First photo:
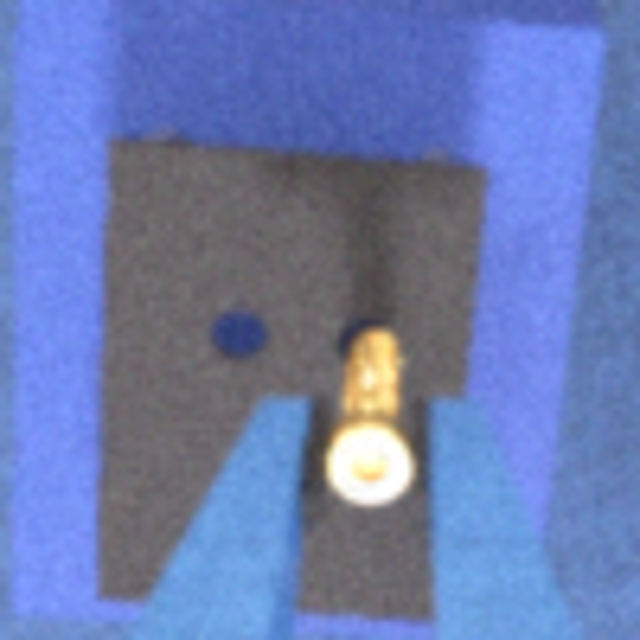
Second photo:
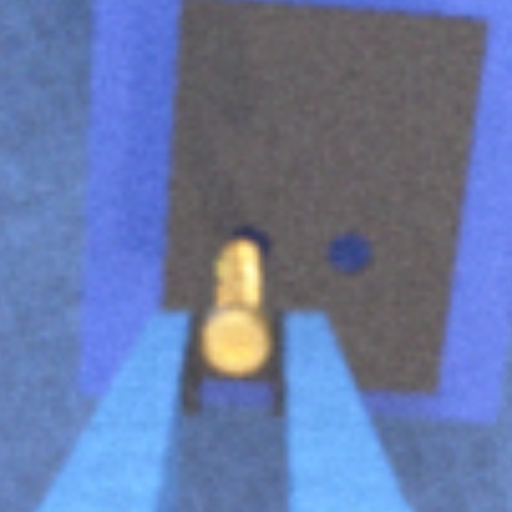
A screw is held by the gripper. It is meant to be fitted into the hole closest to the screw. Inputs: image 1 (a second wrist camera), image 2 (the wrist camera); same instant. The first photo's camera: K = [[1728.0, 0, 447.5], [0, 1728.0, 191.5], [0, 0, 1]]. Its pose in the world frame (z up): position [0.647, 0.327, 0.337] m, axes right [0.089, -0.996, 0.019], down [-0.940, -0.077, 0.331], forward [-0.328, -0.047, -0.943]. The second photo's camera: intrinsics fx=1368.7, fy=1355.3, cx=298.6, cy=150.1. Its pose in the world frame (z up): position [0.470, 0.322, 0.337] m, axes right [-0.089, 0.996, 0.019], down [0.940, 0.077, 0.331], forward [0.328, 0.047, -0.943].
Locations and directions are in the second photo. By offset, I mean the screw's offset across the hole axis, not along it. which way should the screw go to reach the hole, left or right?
right

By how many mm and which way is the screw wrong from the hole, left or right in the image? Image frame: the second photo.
1.2 mm left

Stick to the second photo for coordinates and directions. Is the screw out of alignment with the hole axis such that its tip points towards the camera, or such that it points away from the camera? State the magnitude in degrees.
0 degrees

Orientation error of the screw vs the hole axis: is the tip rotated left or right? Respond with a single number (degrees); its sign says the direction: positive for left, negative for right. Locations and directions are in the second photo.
0
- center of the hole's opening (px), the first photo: (365, 345)
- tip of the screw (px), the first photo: (374, 352)
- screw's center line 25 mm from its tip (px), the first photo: (370, 446)
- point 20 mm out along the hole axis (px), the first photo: (361, 416)
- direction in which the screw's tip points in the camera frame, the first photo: [-0.02, -0.33, 0.94]
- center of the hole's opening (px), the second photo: (249, 247)
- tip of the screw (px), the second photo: (240, 258)
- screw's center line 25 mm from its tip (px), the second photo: (237, 330)
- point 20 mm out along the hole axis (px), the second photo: (247, 301)
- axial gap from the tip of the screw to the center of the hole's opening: 0.32 cm
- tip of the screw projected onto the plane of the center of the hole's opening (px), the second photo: (241, 250)
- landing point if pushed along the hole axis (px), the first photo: (375, 341)
